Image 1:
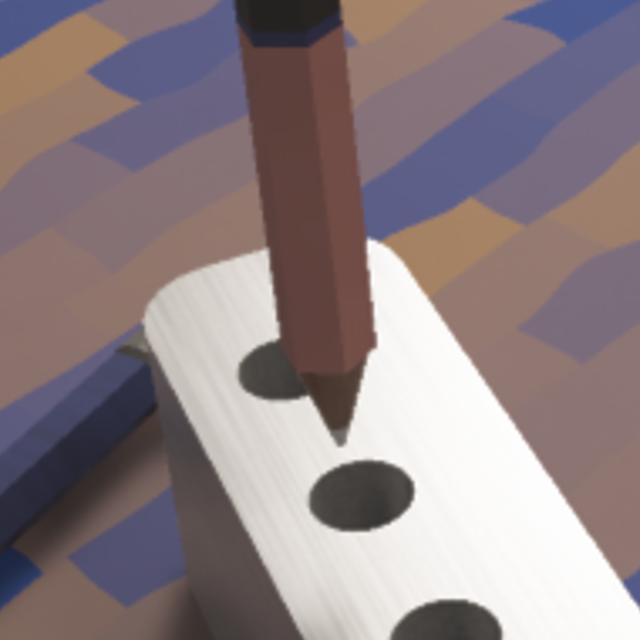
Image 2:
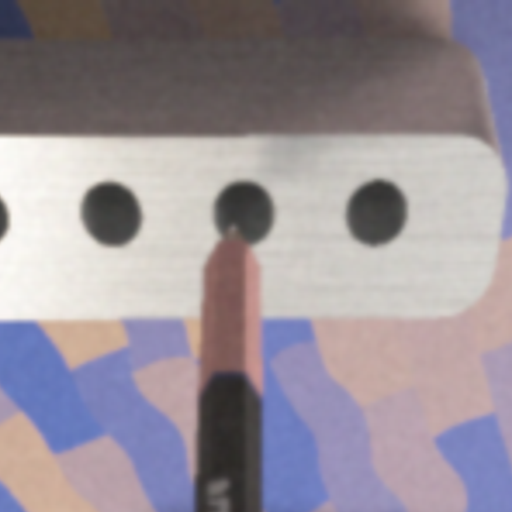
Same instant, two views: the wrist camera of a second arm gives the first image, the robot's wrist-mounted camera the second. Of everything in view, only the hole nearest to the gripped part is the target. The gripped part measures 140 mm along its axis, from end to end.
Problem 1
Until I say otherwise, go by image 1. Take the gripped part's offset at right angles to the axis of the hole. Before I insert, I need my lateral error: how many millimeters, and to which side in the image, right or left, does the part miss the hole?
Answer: 1.2 mm, left
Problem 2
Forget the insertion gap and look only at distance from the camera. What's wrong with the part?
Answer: Too close to the camera.
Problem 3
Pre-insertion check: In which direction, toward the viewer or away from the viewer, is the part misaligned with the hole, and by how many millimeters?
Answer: Toward the viewer, 1.8 mm
